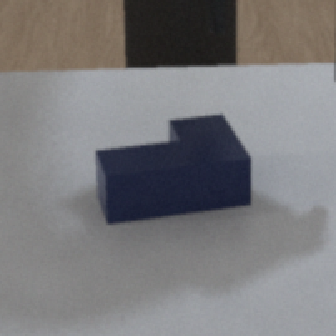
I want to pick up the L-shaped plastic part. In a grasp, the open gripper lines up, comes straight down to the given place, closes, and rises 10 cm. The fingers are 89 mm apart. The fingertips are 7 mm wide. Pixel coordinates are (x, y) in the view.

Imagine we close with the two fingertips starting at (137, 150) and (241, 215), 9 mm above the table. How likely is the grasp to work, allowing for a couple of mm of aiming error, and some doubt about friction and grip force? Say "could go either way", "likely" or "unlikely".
likely
